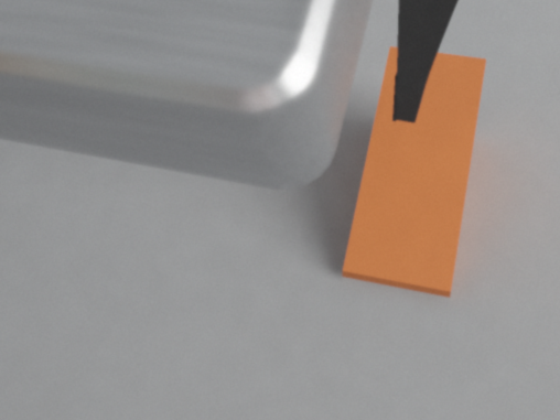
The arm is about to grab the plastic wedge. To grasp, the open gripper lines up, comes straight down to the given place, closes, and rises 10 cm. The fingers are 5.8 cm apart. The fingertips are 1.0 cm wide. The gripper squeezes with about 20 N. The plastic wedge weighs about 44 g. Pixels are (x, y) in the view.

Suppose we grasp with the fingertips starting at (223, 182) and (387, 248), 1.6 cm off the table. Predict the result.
The fingers miss it, and close on air.
